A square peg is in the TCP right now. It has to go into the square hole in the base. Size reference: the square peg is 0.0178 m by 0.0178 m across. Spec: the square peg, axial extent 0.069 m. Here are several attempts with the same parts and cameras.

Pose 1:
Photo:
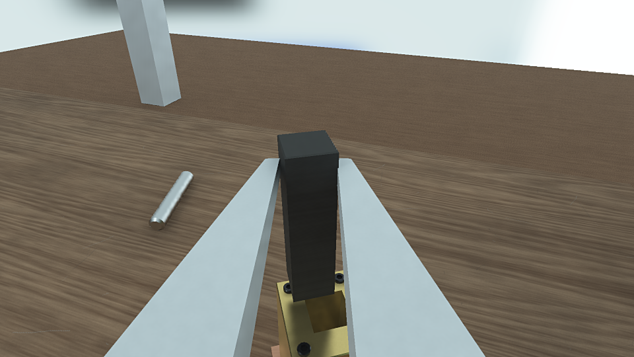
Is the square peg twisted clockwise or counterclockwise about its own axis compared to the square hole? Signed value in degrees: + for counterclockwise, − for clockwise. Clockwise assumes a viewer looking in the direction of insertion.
-1
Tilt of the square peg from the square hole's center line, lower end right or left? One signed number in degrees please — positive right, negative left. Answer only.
2
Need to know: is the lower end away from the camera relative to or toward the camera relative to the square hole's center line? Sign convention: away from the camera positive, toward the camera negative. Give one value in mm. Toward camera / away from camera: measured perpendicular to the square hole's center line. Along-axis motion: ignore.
6
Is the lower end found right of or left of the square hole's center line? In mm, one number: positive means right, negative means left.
-9
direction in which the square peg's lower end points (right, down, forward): [0.00, 0.85, 0.52]
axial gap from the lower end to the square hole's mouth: 11 mm

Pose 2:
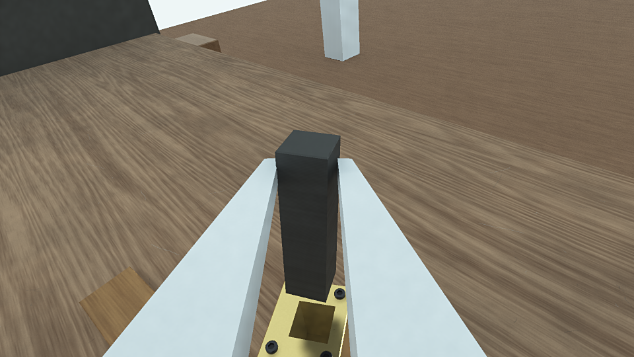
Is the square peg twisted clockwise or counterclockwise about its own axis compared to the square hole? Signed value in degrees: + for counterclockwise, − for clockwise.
-2
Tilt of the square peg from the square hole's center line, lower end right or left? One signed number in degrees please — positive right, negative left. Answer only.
-7
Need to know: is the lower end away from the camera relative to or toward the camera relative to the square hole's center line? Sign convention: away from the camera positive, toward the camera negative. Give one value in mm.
5
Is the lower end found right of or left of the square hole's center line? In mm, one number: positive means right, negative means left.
3
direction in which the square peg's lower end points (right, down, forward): [0.00, 0.85, 0.52]
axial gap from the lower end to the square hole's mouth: 22 mm

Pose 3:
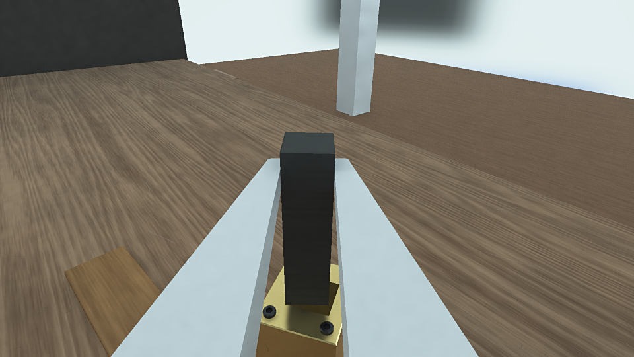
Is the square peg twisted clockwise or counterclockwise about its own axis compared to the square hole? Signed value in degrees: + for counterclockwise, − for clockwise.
17
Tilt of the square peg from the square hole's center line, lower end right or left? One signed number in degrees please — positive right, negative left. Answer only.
0
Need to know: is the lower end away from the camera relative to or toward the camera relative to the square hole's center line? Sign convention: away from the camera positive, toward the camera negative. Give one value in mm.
-2
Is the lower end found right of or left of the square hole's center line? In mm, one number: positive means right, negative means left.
-3
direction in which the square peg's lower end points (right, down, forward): [-0.02, 0.89, 0.46]
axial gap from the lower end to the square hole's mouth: 5 mm

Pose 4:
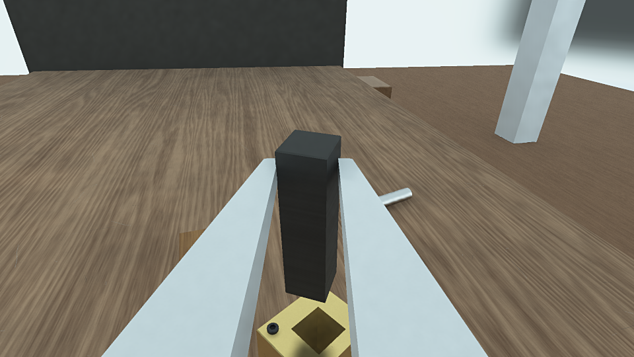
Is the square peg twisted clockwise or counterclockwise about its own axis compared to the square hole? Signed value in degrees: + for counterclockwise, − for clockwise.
26
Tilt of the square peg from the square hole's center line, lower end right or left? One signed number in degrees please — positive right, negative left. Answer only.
2
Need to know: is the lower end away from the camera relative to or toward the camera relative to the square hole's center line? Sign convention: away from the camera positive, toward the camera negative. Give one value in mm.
3
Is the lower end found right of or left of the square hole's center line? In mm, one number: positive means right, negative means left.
-4
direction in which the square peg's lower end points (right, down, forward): [0.00, 0.85, 0.52]
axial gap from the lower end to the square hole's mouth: 26 mm

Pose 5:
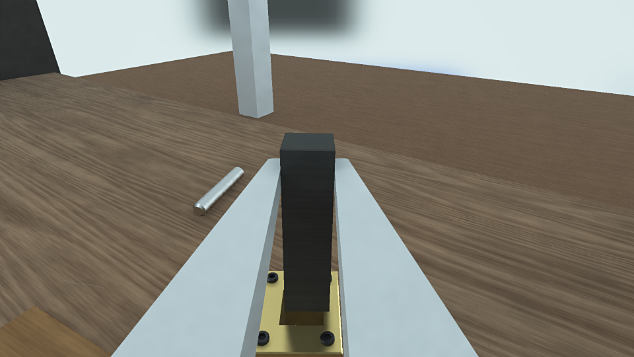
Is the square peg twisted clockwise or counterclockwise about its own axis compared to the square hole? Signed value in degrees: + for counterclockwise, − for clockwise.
0
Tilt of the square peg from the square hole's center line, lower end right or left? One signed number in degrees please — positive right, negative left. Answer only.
-1
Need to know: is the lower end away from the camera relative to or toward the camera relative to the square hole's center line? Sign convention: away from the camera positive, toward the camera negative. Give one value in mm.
2
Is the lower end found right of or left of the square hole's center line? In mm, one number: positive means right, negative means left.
2
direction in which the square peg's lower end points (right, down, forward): [-0.02, 0.92, 0.40]
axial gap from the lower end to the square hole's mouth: 4 mm

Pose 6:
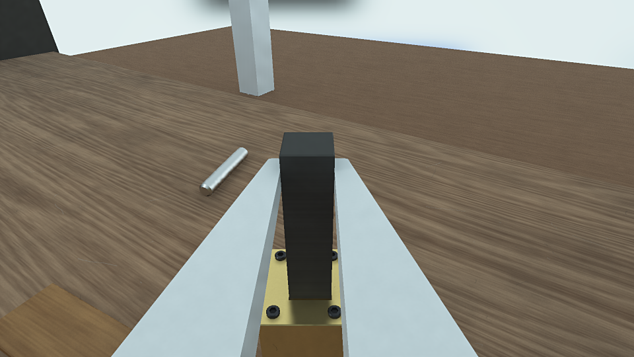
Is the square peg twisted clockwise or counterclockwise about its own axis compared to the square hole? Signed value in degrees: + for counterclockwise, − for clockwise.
0
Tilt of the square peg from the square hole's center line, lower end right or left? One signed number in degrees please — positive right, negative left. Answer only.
0
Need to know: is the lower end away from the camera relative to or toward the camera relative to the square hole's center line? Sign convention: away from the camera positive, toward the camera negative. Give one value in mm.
0
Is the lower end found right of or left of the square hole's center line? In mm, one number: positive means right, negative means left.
0
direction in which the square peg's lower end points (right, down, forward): [0.00, 0.85, 0.52]
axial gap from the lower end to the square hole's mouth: 0 mm

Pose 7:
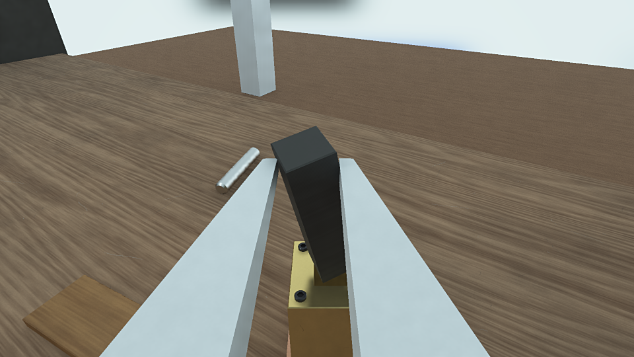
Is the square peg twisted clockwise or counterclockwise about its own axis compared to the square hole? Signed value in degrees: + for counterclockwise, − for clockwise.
22
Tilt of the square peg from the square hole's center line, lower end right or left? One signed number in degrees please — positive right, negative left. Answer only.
10
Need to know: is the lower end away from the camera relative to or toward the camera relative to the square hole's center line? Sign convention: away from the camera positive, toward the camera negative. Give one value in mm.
-2
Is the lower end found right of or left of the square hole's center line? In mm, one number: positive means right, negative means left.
0
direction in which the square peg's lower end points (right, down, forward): [0.18, 0.72, 0.67]
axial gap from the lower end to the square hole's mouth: 9 mm

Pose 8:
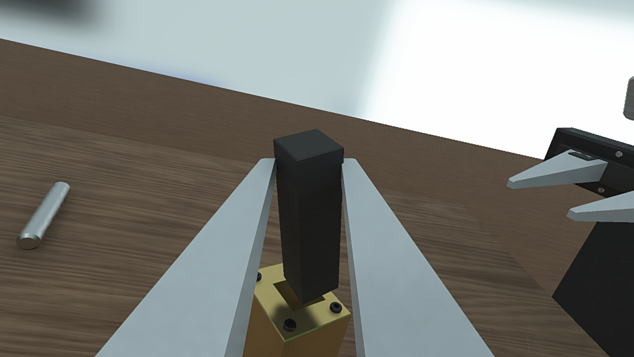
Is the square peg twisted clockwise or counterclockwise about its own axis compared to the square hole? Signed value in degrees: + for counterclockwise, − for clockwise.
-5
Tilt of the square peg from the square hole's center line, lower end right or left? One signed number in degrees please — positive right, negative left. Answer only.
12
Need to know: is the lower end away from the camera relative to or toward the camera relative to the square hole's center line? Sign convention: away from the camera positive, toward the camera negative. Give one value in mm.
-4
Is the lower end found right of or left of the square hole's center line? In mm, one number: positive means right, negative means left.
4
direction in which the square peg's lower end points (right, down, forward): [0.00, 0.85, 0.52]
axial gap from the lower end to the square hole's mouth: 10 mm
